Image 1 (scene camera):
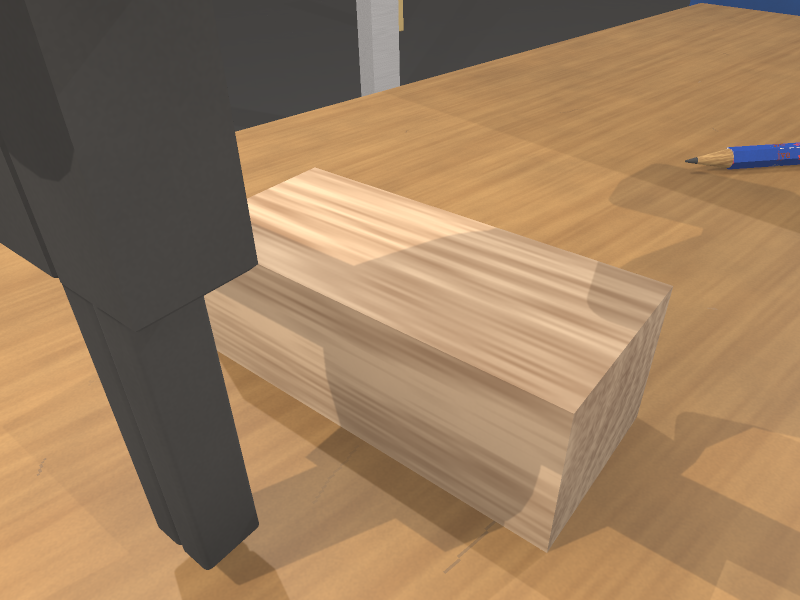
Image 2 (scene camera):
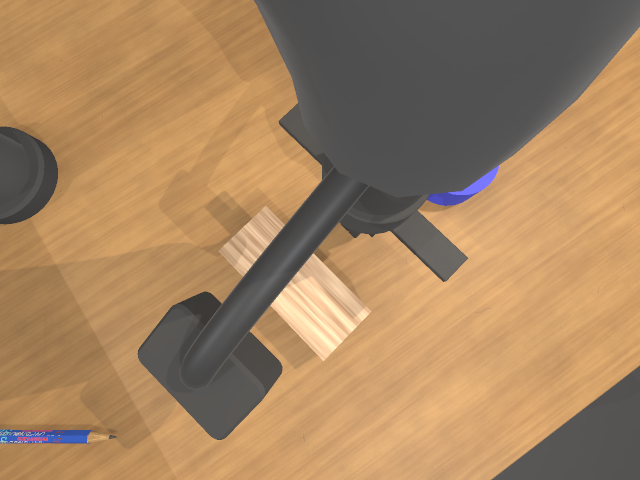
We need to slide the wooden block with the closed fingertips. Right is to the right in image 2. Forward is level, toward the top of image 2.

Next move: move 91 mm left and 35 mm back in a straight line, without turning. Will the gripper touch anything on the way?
Yes.
